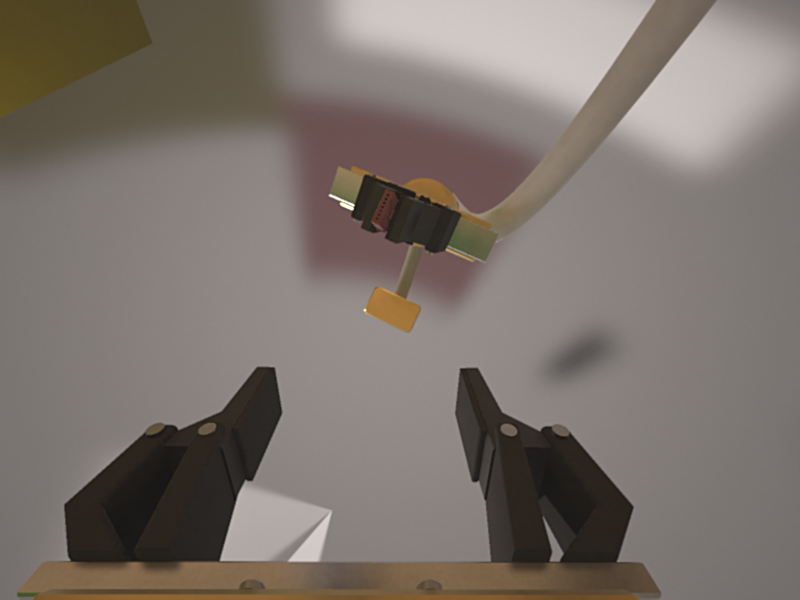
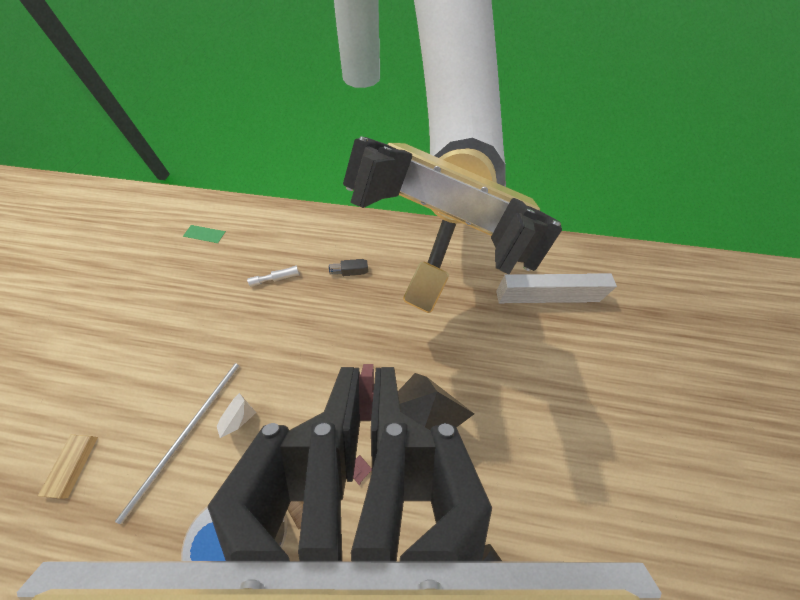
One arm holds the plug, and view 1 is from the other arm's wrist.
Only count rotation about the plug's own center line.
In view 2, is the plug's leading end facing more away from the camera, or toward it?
away

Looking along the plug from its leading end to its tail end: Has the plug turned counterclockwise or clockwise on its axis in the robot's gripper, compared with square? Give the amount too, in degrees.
clockwise, 1 degree
